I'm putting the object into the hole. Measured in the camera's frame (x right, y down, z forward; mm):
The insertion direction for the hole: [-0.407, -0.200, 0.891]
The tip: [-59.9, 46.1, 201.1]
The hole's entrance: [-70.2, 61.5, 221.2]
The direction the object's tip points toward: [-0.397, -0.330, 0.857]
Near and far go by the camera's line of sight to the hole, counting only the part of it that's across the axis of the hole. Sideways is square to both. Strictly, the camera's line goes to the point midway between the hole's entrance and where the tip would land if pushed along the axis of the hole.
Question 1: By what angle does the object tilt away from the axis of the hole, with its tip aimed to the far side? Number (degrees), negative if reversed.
-7

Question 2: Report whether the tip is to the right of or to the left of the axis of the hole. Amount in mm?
6.6 mm right

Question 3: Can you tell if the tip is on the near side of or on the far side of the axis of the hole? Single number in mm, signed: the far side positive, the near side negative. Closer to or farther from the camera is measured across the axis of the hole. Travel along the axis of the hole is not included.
-18.5
